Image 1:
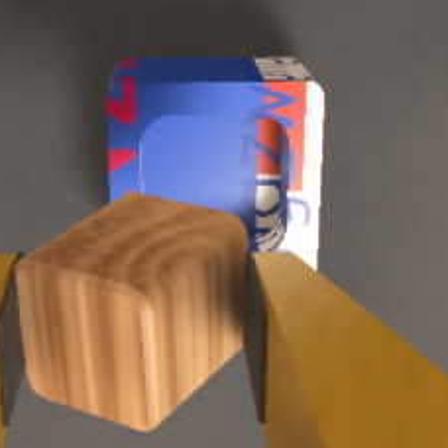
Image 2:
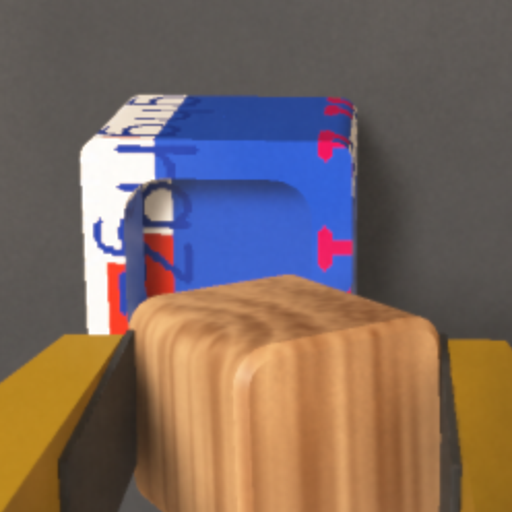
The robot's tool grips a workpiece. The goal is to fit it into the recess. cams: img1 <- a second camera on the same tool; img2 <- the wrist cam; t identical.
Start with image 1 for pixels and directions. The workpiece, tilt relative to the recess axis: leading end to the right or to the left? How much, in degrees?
Right, 34 deg

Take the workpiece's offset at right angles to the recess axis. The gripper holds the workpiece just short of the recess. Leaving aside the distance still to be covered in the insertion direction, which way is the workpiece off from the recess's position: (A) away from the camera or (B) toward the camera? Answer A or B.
A

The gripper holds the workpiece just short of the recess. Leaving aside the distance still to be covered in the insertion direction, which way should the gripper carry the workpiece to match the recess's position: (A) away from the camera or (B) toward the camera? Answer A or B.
B

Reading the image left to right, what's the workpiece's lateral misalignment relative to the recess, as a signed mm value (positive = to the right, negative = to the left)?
-5.7 mm

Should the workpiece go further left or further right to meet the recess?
right

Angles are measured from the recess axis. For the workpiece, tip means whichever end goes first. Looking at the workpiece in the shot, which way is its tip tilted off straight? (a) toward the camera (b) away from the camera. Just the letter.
a

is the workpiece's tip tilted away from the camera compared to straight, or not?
no
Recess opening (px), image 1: x=214, y=188
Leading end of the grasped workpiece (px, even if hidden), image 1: x=187, y=267
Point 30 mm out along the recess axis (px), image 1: x=225, y=243
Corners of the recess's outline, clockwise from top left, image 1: x=139, y=115, x=290, y=114, x=286, y=257, x=142, y=259
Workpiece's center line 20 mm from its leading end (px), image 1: x=101, y=333
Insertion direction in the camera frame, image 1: [-0.03, -0.38, 0.92]
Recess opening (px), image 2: x=218, y=269
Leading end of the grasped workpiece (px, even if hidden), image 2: x=223, y=382
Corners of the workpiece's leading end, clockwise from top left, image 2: x=132, y=306, x=300, y=278, x=306, y=451, x=141, y=494
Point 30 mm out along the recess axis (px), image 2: x=179, y=369
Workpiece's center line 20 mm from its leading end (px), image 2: x=325, y=438
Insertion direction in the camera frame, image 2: [0.00, -0.22, 0.98]
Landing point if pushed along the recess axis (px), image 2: x=261, y=258
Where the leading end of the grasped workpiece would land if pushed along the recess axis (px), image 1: x=181, y=197

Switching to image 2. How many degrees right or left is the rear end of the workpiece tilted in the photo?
28° right.

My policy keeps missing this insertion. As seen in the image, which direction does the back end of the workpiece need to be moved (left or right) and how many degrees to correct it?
Left, 28 degrees
